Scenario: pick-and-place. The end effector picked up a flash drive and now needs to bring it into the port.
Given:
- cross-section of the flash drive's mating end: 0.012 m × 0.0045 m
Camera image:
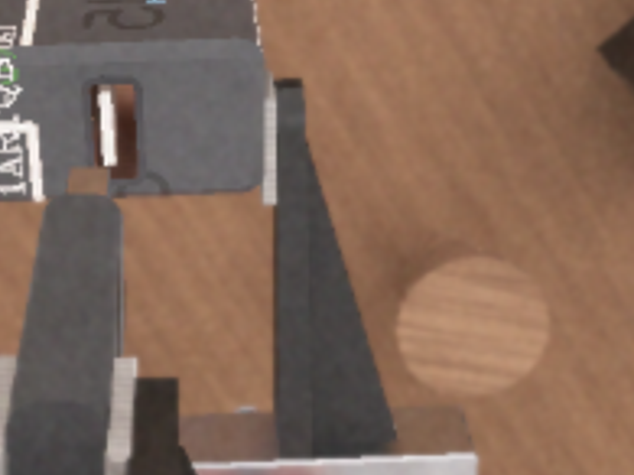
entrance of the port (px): [114, 132]
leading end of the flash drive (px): [90, 215]
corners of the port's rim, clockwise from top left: [89, 85], [133, 83], [138, 178], [96, 179]
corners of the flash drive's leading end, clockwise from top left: [68, 165], [110, 166], [112, 263], [71, 262]
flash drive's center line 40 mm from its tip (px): [65, 428]
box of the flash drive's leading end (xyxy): [68, 165, 112, 263]
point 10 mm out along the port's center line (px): [112, 173]
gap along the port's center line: 17.7 mm
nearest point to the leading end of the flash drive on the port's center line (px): [111, 206]

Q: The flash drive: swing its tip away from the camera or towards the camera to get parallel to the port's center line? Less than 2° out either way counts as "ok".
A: towards

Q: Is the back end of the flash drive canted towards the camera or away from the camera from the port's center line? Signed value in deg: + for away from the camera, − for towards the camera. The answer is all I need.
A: -3

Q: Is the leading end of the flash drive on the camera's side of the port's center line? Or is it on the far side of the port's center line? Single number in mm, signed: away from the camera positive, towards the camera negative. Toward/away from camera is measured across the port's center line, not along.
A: 1.2

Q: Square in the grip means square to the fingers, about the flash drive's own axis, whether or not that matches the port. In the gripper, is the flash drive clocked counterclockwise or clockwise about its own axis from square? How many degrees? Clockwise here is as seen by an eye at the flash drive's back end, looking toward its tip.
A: 0°

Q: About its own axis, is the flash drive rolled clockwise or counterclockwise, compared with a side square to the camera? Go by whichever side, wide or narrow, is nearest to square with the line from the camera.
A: counterclockwise

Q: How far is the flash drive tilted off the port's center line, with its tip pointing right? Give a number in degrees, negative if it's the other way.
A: 1
